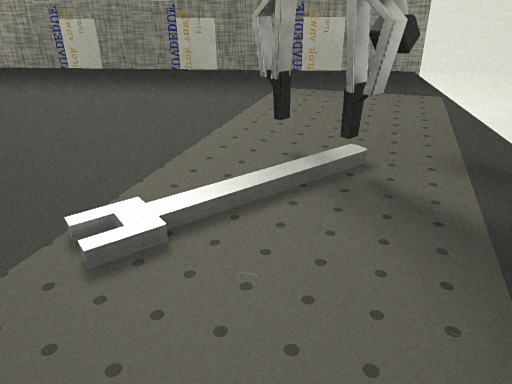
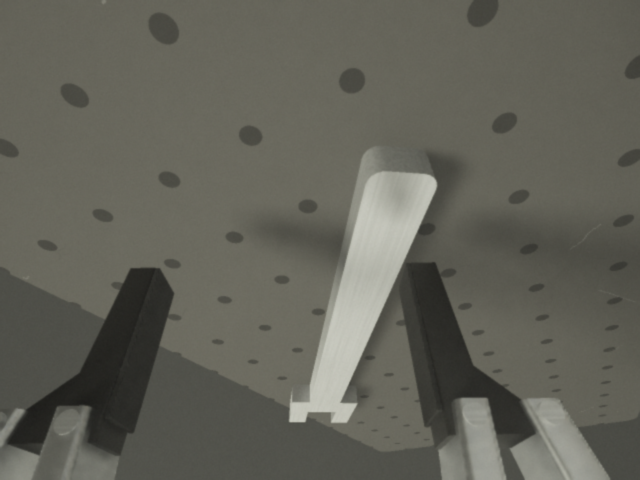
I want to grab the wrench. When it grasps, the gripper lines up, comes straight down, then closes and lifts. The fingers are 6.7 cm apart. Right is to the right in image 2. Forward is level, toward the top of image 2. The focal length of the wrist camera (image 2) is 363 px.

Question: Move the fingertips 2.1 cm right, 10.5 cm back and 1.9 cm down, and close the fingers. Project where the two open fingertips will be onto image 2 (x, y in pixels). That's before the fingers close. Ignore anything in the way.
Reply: (278, 361) and (402, 359)

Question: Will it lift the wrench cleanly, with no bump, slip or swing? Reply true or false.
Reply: true
